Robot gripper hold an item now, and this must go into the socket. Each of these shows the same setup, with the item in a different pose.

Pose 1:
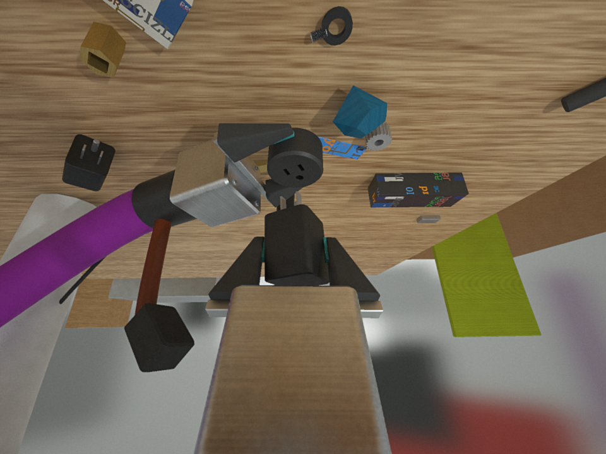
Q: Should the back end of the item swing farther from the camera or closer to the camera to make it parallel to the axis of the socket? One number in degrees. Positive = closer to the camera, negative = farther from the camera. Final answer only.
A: 0
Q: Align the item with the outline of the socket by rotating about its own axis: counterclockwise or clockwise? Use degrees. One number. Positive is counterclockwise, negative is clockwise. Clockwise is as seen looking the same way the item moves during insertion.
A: 1

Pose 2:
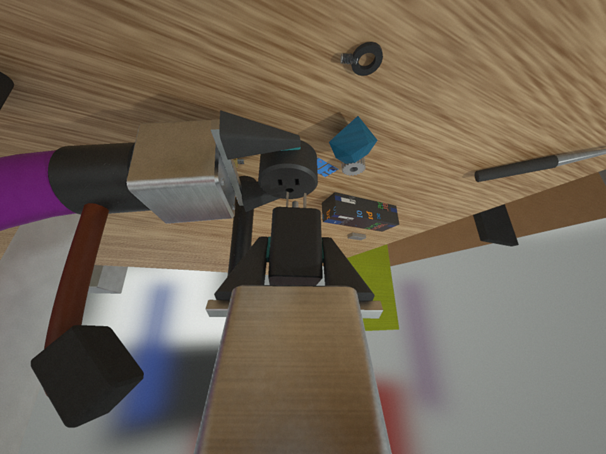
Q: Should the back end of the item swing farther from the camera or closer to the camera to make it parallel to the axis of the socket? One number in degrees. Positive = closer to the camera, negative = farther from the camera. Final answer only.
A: 0
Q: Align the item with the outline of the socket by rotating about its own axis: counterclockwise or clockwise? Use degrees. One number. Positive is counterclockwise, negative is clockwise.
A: 7

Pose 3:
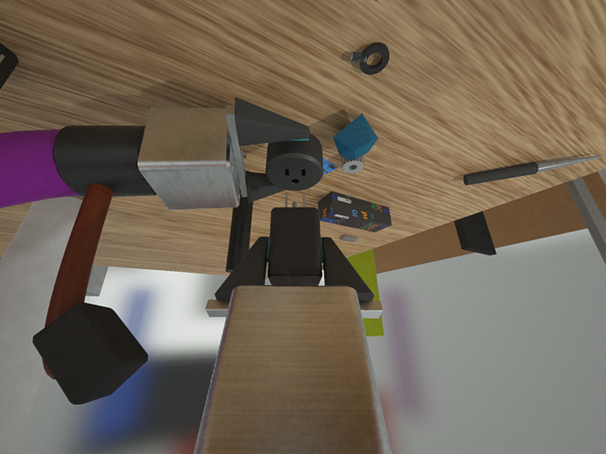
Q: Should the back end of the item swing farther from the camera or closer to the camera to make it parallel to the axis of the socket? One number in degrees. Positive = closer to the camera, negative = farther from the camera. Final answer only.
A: 0
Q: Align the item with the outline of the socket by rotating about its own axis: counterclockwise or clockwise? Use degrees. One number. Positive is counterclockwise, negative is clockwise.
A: 0

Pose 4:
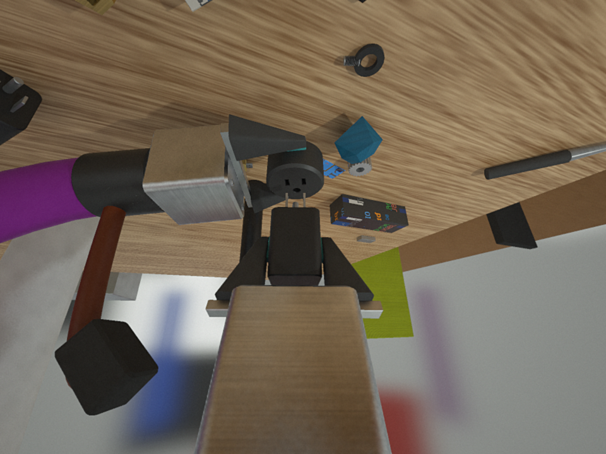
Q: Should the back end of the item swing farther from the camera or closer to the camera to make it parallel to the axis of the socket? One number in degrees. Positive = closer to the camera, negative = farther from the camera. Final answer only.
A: 0
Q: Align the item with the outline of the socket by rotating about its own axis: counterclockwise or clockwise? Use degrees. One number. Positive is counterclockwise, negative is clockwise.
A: 6

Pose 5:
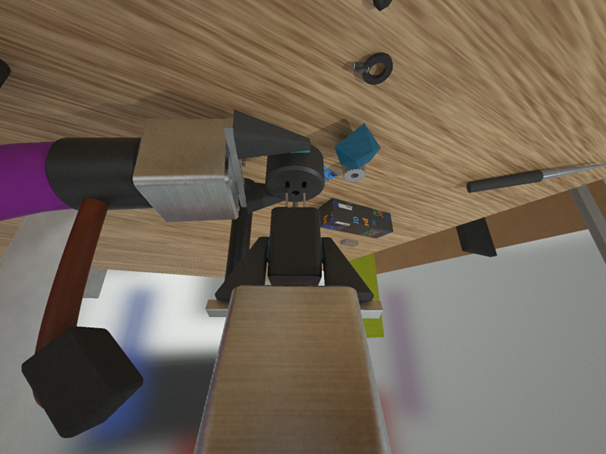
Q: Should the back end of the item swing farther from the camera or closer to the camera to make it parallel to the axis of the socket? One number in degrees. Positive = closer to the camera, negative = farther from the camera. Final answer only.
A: 0
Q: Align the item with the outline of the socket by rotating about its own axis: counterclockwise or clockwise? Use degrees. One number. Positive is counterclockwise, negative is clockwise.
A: 0

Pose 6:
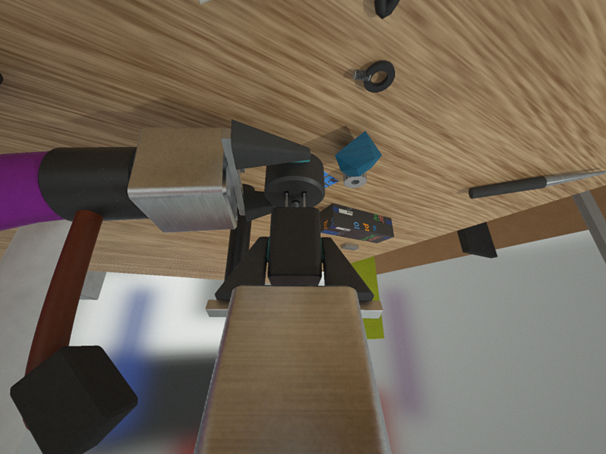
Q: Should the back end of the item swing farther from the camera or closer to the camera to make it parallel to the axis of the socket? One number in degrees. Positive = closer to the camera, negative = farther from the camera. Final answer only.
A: 0
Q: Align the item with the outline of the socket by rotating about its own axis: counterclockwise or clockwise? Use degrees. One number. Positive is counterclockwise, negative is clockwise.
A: 0

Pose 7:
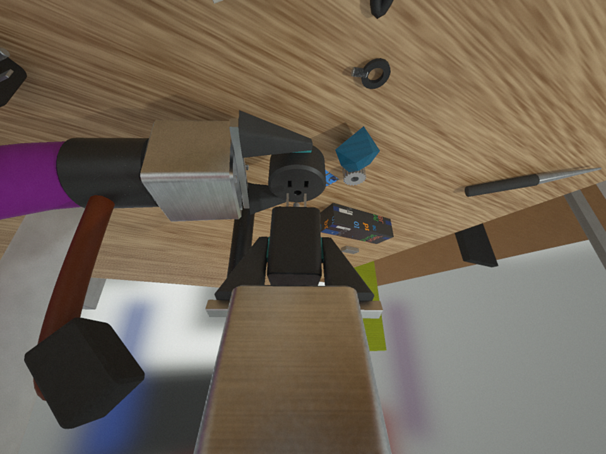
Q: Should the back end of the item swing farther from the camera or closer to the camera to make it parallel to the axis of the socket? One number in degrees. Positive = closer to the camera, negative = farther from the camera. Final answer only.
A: 1
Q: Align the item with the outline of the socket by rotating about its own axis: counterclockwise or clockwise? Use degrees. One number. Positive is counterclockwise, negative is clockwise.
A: 0
